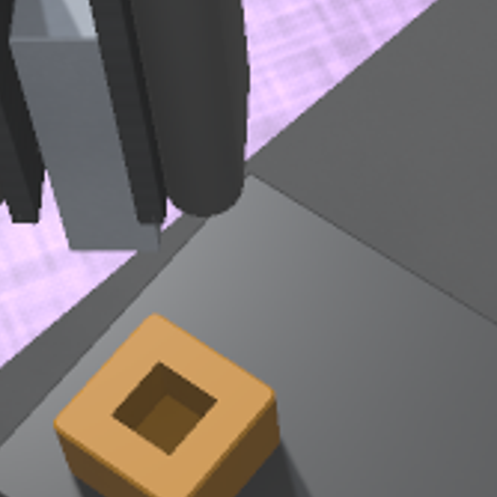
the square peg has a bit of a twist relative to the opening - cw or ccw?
ccw
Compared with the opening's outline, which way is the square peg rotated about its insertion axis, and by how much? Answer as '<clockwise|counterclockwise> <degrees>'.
counterclockwise 35
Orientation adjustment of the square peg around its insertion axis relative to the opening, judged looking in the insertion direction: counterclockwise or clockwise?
clockwise
